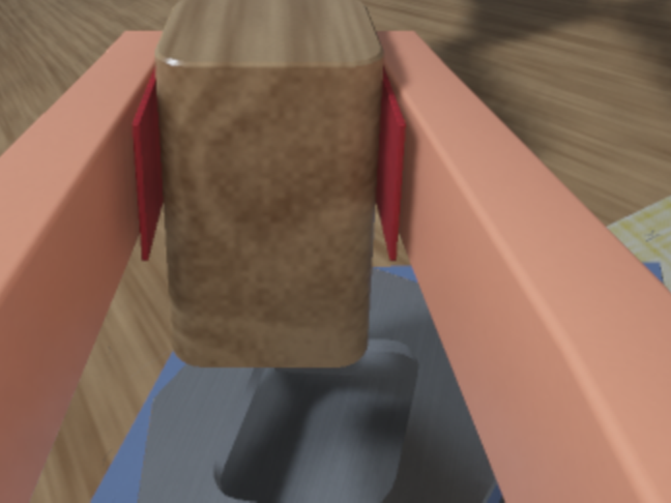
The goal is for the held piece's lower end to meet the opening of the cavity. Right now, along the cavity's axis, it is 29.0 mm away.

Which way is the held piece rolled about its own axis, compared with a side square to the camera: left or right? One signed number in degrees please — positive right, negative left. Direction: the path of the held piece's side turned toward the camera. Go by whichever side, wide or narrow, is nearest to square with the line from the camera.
0
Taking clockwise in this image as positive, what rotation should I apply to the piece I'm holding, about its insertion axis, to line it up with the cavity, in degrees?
+22°
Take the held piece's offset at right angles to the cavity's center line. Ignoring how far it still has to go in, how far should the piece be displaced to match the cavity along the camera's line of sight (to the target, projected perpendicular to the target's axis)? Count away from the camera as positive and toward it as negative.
-1 mm
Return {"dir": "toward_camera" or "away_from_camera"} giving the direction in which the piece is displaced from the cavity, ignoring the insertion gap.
{"dir": "away_from_camera"}
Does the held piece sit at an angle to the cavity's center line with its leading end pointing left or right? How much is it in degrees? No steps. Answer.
20° left
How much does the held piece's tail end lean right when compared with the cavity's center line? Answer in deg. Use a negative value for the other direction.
20
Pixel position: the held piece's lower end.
[269, 301]
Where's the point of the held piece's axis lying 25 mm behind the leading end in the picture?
[269, 183]
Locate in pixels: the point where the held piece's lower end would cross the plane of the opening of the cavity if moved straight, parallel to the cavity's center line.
[320, 407]
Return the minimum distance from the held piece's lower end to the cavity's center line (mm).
1
